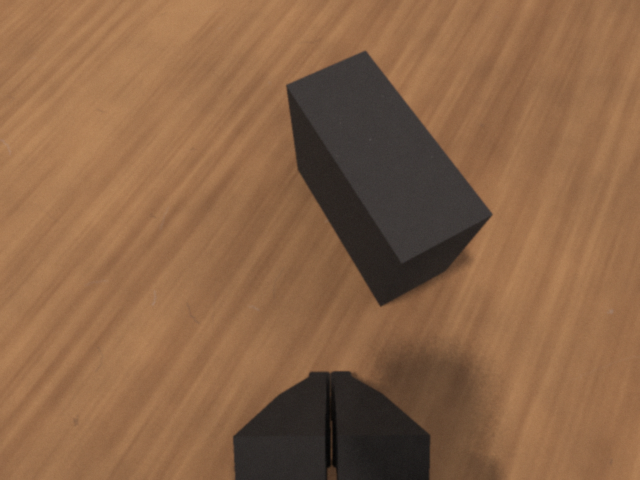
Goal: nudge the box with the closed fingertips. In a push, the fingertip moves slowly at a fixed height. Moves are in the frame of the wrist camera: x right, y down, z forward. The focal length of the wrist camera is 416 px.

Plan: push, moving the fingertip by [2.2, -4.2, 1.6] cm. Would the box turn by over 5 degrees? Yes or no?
Yes
